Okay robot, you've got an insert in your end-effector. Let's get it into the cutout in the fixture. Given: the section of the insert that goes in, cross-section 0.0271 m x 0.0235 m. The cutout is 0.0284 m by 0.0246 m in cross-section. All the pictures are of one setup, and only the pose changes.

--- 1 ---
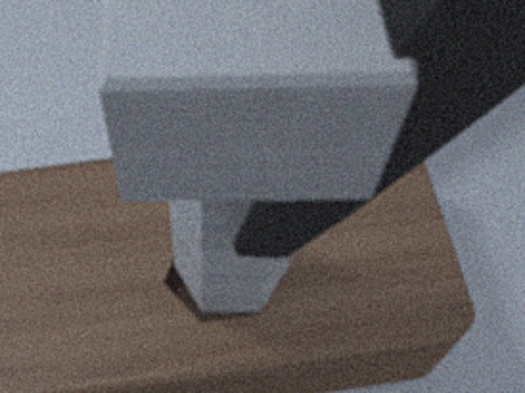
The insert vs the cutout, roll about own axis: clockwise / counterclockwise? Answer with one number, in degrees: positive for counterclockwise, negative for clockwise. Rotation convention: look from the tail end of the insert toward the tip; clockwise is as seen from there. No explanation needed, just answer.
-11
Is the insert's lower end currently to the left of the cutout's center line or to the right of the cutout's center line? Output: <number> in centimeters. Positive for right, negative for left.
0.2
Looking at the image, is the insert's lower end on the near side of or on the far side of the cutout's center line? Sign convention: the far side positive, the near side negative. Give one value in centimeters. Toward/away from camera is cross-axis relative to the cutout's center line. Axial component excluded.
0.1
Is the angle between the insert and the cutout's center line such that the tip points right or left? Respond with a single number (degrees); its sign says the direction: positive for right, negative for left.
3
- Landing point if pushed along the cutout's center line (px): [230, 273]

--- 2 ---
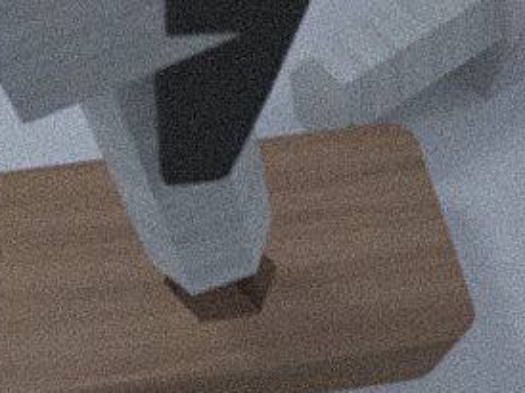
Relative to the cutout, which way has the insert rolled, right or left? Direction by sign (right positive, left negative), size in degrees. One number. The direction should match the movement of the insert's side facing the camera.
4
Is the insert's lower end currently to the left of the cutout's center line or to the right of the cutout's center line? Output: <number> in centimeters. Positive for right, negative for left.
-0.3
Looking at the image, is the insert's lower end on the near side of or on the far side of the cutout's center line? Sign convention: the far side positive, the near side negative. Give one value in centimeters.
-0.5
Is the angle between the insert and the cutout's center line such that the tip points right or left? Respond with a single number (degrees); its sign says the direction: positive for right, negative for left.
16
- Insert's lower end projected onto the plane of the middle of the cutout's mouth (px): [204, 291]

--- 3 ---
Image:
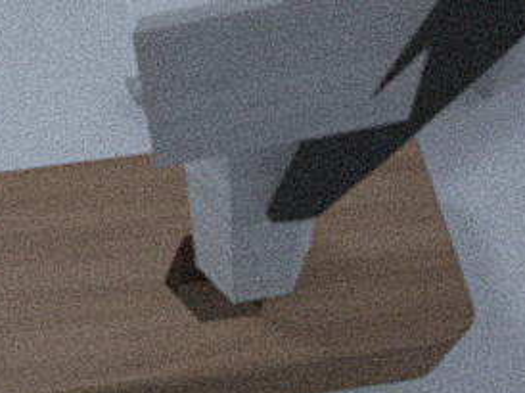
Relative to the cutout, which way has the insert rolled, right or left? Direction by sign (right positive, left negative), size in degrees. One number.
-2
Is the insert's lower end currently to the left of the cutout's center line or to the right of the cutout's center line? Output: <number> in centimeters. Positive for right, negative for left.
0.7
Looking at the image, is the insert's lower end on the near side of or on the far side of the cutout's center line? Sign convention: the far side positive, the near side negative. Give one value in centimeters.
0.3
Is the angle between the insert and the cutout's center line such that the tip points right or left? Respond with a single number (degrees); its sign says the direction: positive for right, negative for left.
7
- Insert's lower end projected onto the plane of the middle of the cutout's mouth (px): [250, 268]

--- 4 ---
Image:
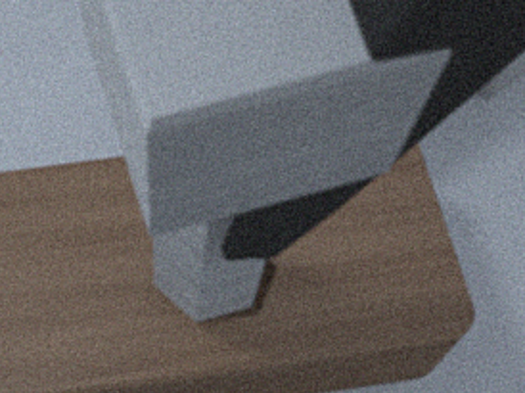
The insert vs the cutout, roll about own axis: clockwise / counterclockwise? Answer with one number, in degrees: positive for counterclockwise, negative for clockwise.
7
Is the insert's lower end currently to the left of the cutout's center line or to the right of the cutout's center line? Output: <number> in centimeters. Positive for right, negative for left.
-0.3
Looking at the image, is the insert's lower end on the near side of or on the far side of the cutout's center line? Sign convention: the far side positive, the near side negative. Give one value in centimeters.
-0.2
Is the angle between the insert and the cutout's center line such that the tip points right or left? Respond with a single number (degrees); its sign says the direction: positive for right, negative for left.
0
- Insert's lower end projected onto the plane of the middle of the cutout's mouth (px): [207, 279]

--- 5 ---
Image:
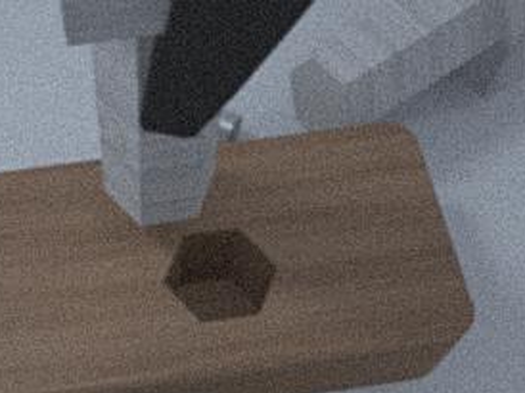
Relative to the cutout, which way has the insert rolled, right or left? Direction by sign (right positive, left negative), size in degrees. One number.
1
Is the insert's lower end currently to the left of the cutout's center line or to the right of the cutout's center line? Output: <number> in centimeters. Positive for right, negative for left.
-1.7
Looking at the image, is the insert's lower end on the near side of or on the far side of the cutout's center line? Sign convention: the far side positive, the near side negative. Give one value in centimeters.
2.0
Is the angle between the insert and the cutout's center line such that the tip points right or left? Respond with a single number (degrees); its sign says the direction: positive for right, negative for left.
0
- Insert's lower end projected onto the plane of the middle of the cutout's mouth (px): [159, 200]

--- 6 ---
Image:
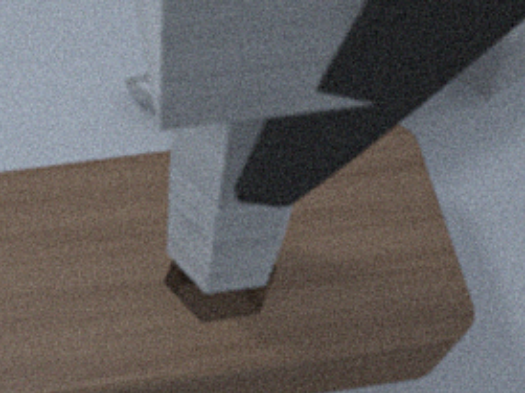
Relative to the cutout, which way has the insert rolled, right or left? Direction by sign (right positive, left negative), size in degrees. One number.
0
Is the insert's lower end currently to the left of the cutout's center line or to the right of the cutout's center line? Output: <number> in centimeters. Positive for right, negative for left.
0.0
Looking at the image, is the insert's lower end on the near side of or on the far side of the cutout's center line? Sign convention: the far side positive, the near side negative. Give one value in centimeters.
0.0
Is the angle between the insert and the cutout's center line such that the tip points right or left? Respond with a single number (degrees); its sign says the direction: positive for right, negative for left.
0
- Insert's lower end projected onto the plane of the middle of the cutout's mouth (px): [220, 274]

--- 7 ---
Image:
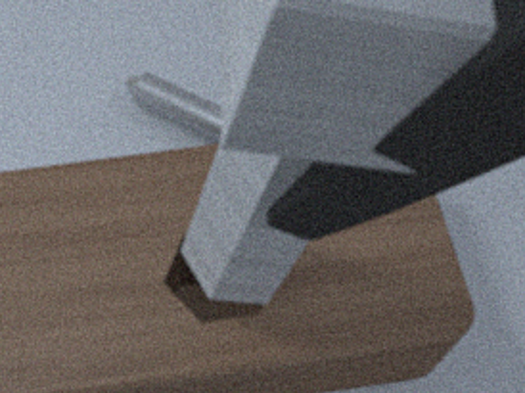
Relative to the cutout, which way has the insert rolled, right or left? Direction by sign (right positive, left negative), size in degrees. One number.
-10
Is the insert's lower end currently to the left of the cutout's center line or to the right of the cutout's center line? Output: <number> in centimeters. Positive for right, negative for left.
0.3
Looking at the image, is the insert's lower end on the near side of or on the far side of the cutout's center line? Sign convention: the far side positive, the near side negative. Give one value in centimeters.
0.1
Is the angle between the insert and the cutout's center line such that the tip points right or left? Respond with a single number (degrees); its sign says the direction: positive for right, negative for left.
-9
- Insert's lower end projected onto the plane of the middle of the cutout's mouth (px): [233, 272]

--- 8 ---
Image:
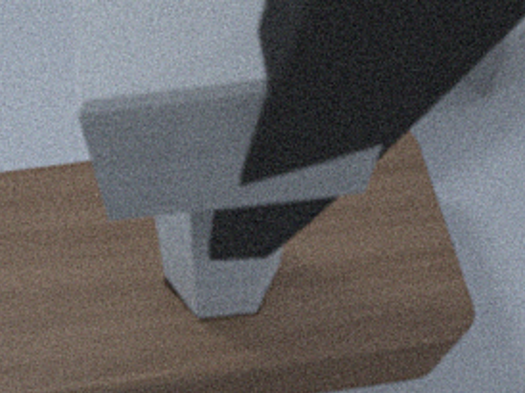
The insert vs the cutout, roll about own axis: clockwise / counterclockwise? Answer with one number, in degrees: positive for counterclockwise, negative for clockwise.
-6
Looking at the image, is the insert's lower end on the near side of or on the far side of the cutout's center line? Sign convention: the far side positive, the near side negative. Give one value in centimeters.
-0.2
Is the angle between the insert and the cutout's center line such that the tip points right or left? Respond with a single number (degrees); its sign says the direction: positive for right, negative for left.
4
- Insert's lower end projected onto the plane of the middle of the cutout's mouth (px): [220, 281]
